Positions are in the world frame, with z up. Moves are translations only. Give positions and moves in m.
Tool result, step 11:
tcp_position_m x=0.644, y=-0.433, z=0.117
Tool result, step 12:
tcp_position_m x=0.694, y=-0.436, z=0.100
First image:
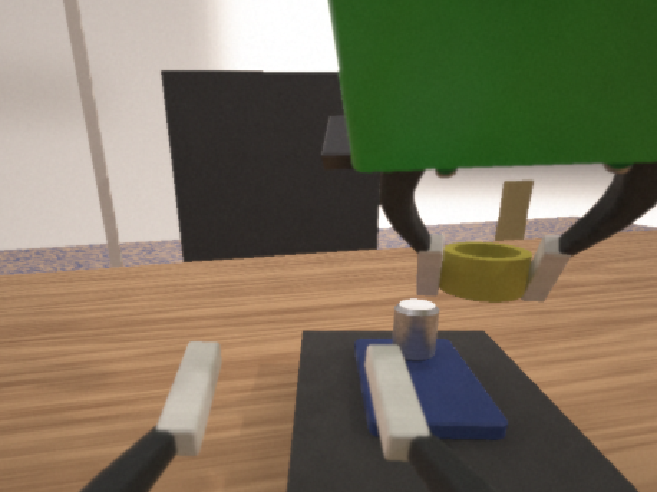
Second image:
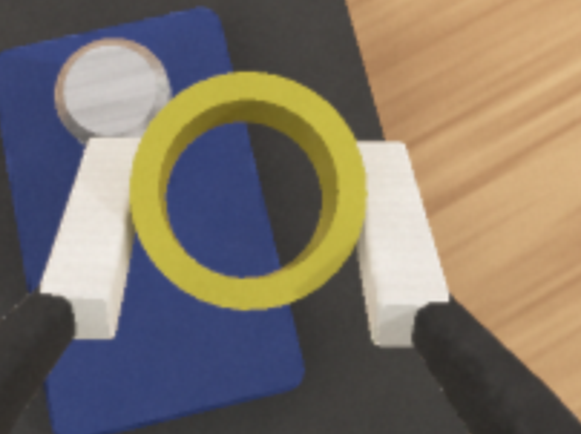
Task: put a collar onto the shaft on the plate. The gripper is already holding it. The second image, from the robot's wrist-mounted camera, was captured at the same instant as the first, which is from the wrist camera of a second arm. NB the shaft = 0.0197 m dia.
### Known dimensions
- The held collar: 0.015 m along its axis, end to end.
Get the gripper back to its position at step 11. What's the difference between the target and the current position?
x=-0.050, y=0.003, z=0.017
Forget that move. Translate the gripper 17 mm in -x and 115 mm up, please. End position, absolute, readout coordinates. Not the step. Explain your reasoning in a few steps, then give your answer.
Now at x=0.694, y=-0.436, z=0.100
Move by x=-0.017, y=0.000, z=0.115
x: 0.694 - 0.017 = 0.677
y: -0.436 + 0.000 = -0.436
z: 0.100 + 0.115 = 0.215
So: x=0.677, y=-0.436, z=0.215
